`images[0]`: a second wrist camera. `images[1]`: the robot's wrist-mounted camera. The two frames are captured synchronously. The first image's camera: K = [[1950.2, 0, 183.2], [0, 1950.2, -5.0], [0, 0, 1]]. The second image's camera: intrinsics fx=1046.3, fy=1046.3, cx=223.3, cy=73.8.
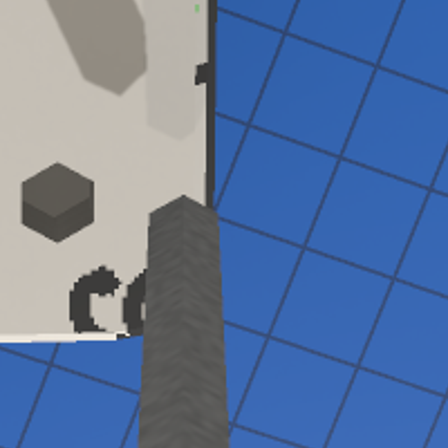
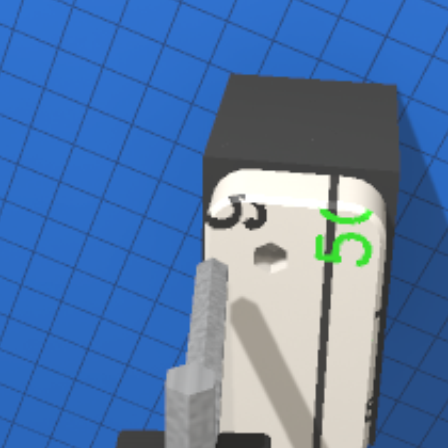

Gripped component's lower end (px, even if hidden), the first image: (183, 230)
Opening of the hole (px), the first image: (57, 202)
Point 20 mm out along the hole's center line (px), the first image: (66, 267)
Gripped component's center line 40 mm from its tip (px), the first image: (183, 431)
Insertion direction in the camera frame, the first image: [-0.10, -0.17, 0.98]
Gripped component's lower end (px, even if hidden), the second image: (212, 272)
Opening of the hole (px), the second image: (270, 258)
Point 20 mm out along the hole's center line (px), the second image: (261, 314)
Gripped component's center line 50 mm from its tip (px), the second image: (199, 428)
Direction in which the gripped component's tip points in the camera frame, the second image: [0.03, -0.32, 0.95]
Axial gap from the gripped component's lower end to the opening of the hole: 8 mm
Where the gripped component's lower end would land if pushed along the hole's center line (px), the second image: (217, 251)
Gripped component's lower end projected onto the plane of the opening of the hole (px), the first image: (175, 206)

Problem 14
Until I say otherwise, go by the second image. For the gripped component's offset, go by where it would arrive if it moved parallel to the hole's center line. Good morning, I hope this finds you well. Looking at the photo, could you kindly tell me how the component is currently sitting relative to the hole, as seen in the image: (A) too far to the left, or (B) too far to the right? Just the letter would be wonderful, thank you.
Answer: A

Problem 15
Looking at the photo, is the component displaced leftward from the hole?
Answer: Yes

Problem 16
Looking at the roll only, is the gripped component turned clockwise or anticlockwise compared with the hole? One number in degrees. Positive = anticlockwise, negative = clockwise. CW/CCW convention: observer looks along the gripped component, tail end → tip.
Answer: 1

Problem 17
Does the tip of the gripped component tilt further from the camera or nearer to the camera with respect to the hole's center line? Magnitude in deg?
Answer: Further, 5 degrees

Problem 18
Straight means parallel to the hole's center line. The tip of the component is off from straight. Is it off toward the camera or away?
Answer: away

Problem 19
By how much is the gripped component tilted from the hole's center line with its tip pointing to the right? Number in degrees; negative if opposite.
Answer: -5

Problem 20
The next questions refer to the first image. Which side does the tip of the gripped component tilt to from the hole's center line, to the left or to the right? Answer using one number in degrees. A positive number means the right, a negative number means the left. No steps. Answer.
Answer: 7

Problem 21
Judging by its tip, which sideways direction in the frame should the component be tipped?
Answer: Left
